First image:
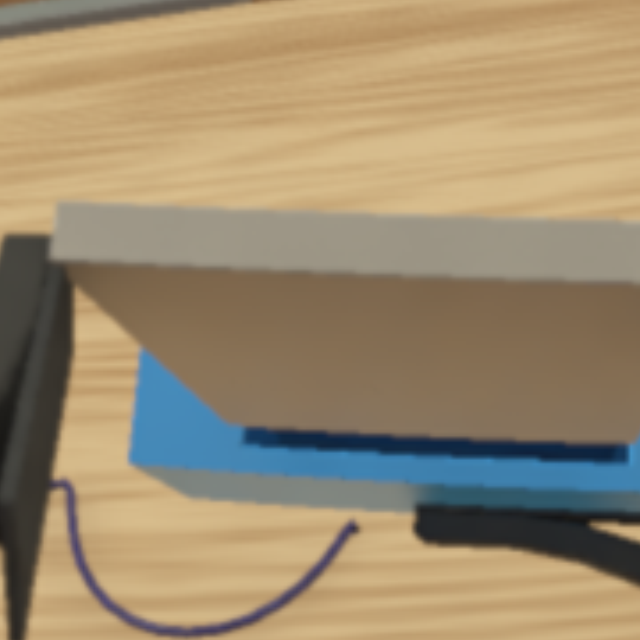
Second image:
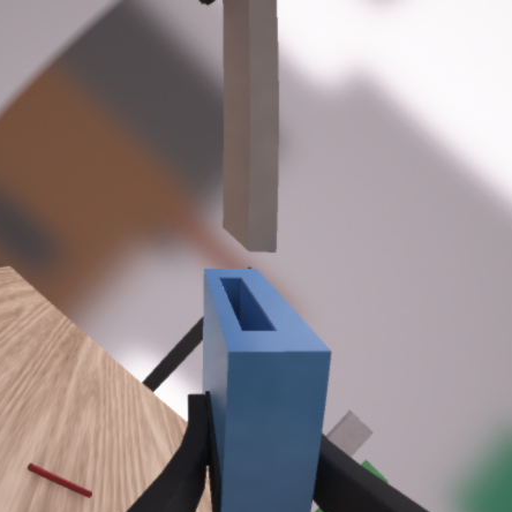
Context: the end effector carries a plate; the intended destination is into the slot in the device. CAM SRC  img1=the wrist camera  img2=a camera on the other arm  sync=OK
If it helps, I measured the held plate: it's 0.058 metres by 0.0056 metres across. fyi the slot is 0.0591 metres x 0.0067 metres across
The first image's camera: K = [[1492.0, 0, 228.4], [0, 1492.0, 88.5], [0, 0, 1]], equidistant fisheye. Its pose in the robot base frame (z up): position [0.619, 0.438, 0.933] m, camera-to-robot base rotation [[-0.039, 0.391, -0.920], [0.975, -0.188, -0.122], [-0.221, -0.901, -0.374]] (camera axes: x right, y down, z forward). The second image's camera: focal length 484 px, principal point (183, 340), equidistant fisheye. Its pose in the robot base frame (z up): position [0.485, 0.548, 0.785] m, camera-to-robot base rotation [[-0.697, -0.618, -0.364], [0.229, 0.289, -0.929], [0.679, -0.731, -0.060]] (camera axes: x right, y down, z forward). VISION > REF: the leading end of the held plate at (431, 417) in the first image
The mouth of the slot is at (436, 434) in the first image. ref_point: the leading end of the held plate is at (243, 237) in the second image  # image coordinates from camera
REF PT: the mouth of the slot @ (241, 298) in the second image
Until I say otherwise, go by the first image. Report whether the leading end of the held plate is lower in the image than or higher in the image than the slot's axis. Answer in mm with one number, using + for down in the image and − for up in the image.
-0.1
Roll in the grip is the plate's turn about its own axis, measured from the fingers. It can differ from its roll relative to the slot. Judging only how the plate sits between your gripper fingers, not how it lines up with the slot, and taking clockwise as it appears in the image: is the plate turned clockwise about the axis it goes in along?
Yes
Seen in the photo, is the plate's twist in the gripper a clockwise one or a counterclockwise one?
It's a clockwise twist.
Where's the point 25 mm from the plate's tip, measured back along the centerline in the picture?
(422, 384)
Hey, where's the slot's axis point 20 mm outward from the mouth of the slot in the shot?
(430, 413)
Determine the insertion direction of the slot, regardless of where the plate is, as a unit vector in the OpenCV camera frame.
[0.18, 0.37, 0.91]
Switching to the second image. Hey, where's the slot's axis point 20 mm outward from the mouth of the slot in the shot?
(243, 221)
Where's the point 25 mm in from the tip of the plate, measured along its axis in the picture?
(244, 139)
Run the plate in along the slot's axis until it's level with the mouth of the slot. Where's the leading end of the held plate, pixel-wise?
(241, 298)
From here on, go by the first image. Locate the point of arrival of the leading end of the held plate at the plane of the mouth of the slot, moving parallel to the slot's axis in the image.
(436, 434)
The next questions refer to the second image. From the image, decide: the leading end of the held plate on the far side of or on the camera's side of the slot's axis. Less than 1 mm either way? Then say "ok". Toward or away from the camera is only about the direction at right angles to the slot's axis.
ok
